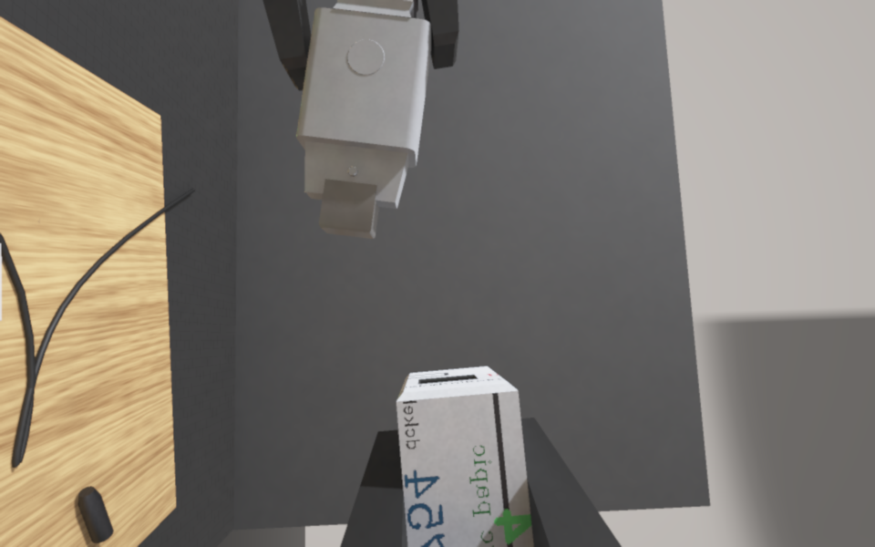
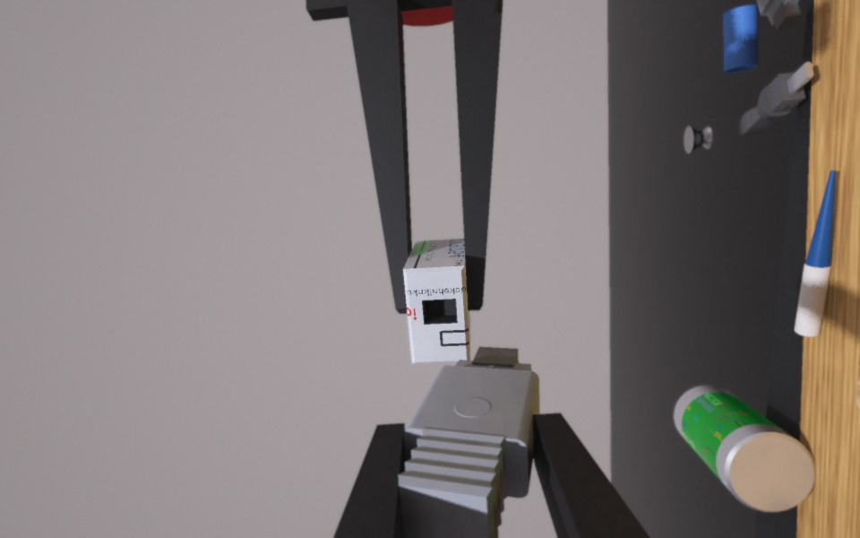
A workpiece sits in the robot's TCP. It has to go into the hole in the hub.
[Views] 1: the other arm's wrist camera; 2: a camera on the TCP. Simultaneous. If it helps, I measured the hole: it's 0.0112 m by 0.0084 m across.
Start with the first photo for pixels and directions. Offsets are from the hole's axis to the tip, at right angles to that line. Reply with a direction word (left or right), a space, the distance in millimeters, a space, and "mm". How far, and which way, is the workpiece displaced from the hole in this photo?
left 18.3 mm

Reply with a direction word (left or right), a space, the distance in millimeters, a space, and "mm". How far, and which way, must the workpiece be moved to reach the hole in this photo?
right 18.3 mm

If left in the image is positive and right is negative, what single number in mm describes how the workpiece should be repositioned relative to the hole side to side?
-18.3 mm

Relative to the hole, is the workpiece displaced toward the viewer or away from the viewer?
Away from the viewer

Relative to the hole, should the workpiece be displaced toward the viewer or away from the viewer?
Toward the viewer

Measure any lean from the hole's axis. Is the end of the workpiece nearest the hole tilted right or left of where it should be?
left
